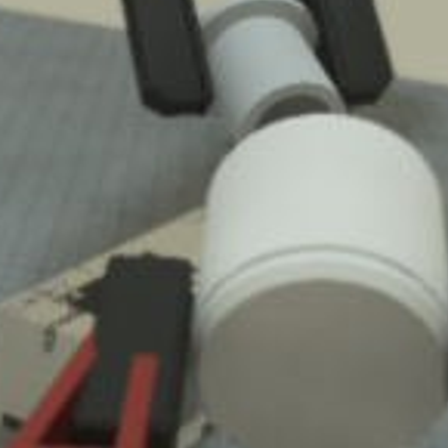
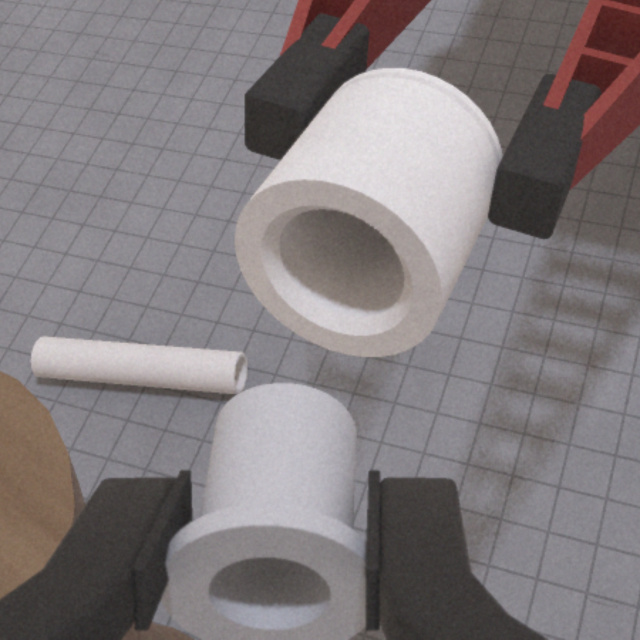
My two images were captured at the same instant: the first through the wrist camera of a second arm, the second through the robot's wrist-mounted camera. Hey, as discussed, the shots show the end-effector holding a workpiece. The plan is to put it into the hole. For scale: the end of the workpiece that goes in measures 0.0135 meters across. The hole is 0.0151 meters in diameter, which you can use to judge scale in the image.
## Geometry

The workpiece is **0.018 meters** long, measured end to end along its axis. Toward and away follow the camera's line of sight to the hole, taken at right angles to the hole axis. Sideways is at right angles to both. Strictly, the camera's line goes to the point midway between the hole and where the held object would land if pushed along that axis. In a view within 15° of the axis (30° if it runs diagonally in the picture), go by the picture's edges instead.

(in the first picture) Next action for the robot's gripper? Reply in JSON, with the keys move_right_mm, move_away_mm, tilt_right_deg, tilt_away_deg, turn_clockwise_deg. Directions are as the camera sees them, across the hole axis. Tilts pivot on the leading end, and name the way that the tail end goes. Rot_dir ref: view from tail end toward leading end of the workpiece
{"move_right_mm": 3.6, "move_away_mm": -2.2, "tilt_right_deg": 20, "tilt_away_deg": 4, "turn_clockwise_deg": 0}
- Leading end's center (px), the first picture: [293, 130]
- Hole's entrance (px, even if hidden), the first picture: [324, 215]
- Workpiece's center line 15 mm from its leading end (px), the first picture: [254, 63]
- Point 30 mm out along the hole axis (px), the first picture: [325, 75]
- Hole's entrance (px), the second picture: [335, 273]
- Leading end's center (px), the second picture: [286, 432]
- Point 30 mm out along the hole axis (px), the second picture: [204, 481]
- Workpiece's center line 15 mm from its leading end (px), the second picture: [272, 568]
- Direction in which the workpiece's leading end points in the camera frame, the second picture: [0.00, -0.59, 0.81]
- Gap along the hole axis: 20.5 mm
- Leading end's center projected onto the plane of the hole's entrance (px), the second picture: [364, 297]
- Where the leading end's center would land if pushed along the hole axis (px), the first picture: [289, 231]

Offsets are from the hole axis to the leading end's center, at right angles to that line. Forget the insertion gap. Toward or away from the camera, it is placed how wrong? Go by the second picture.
Too far away from the camera

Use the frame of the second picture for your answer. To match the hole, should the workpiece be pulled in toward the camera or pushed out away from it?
Pulled in
